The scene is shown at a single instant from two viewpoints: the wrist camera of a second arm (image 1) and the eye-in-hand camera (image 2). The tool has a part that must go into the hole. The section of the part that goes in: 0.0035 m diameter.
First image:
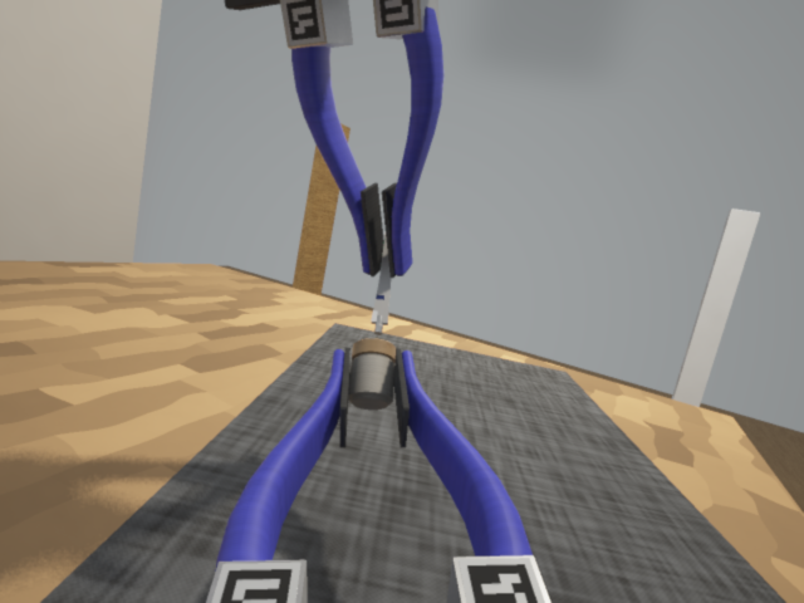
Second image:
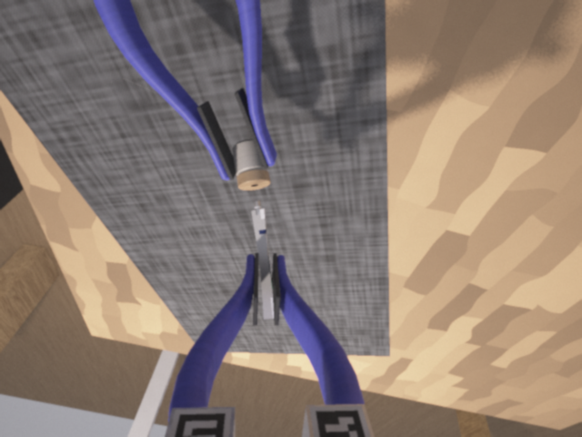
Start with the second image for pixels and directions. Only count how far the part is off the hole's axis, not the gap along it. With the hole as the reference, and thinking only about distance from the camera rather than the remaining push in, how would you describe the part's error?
Further from the camera than the target
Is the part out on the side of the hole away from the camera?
Yes
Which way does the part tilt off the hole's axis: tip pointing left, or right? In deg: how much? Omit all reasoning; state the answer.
right, 3°
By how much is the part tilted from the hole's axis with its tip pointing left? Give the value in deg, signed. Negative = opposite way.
-3
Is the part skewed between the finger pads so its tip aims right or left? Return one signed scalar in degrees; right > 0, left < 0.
-8
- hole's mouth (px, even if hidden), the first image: [374, 347]
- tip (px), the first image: [378, 333]
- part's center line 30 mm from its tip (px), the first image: [385, 275]
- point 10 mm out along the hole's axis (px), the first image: [376, 325]
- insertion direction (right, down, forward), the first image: [-0.04, 0.86, -0.51]
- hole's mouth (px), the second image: [254, 185]
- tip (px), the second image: [257, 201]
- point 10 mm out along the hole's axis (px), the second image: [257, 203]
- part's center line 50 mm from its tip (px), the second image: [268, 293]
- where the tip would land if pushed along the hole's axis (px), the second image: [254, 187]
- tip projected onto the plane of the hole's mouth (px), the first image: [376, 351]
